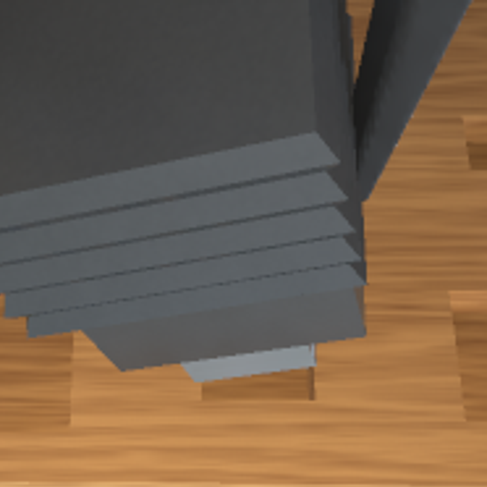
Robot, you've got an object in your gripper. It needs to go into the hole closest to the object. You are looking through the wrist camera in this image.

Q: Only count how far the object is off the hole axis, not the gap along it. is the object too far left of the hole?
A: yes

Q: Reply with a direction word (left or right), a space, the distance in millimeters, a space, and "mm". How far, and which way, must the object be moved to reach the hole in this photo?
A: right 1.5 mm

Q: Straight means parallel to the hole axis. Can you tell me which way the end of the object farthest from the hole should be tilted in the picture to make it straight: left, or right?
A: Right

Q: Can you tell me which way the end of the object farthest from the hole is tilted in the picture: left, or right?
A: Left

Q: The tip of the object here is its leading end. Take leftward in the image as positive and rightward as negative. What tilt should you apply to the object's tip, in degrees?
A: 14°

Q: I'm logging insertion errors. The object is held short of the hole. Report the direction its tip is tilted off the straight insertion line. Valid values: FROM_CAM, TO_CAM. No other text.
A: FROM_CAM

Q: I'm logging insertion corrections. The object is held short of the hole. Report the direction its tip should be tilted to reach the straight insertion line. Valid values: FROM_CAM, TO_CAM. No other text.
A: TO_CAM

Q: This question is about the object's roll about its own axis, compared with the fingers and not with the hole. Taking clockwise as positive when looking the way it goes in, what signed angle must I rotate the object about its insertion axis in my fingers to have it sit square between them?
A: 2°

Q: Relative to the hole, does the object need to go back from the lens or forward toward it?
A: Back from the lens, 4.7 mm.

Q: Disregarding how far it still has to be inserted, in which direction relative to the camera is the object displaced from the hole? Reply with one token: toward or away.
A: toward
